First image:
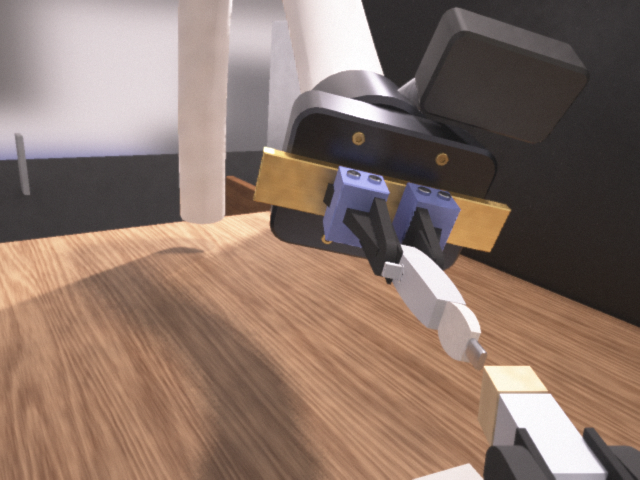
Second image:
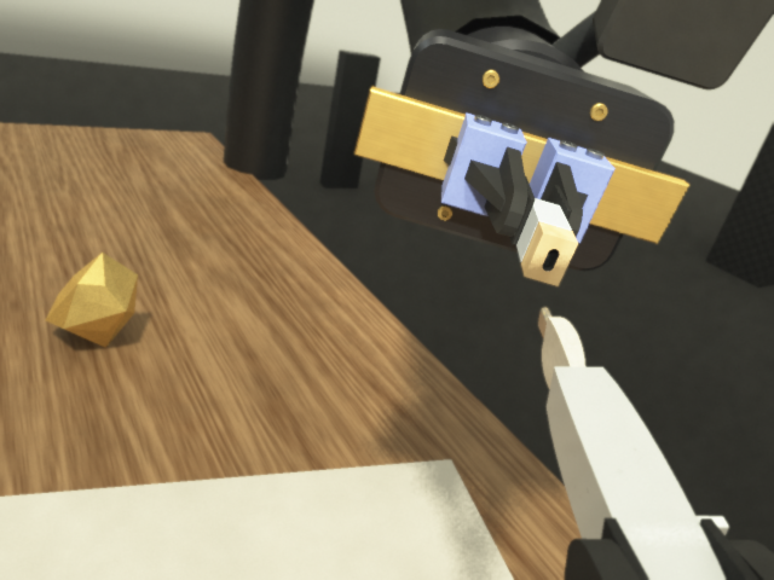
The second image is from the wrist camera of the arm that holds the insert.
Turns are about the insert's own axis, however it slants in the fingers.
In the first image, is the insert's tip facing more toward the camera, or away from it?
Toward
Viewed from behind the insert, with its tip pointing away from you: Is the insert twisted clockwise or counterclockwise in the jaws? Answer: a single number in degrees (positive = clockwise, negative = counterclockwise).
0.0
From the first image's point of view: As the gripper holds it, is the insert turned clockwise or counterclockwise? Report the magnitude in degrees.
0.0°
